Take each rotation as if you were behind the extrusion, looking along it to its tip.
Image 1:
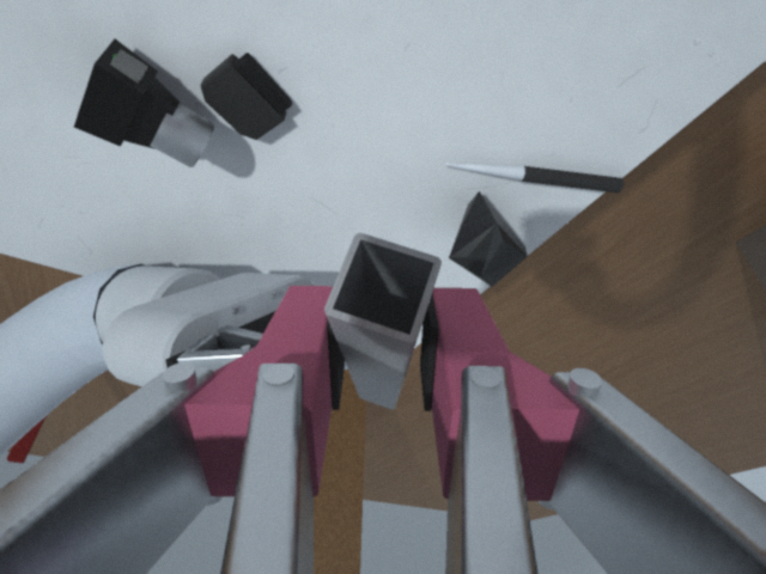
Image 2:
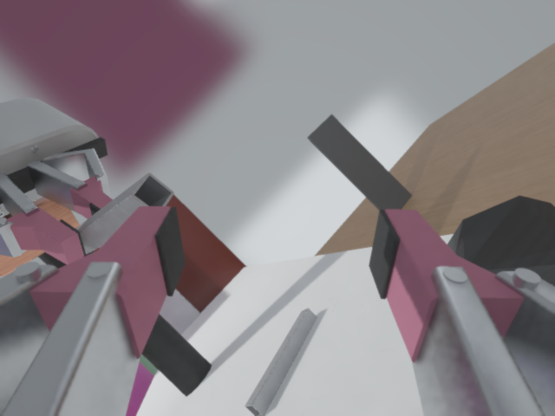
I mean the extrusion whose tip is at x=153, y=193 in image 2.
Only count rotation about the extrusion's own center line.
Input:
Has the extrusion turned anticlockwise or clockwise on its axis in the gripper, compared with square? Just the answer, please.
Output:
Clockwise
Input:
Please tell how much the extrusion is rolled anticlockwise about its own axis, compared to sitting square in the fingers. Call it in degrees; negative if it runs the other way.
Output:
-18
